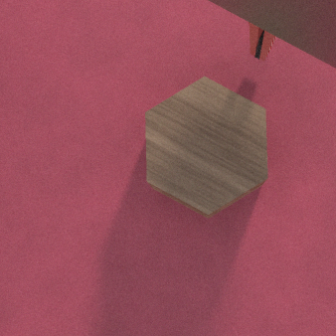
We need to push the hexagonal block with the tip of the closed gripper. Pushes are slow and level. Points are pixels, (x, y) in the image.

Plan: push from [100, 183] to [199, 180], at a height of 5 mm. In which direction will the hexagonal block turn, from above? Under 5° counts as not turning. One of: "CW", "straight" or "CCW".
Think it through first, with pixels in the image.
In the image, it goes mostly right.
The center of mass is at [206, 150].
The push's line passes below the center of mass.
Pushing right, below the center of mass, turns it counterclockwise.
Answer: CCW
